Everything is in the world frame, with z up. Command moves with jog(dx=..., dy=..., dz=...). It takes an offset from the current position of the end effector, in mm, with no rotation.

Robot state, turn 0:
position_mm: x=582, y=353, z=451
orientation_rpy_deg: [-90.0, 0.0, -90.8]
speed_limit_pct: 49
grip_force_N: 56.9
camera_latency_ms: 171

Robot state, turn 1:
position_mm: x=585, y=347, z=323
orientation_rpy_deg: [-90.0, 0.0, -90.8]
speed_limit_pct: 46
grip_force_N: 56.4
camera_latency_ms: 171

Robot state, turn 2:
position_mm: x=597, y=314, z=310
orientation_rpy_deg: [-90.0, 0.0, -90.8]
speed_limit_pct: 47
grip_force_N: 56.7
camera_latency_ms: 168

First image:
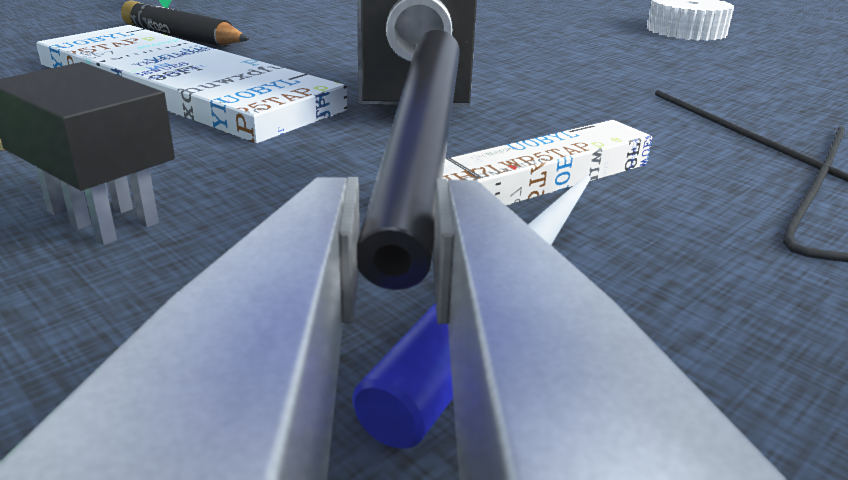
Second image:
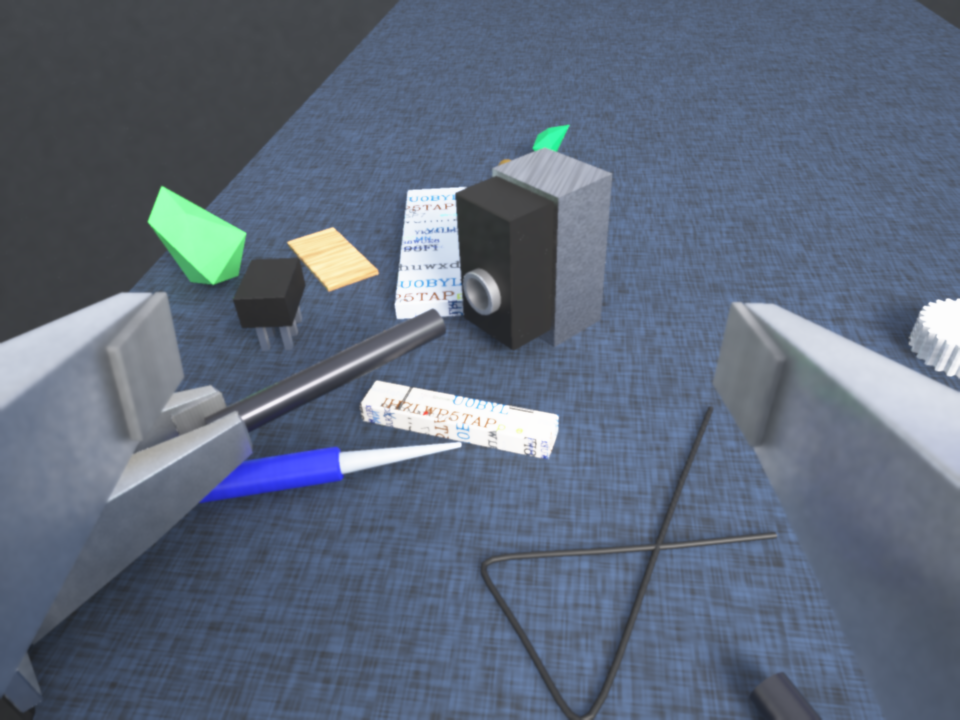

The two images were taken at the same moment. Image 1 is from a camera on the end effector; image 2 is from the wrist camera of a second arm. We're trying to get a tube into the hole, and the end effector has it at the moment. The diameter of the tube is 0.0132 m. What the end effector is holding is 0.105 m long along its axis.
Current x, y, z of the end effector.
x=597, y=314, z=310

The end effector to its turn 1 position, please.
jog(dx=-12, dy=33, dz=13)
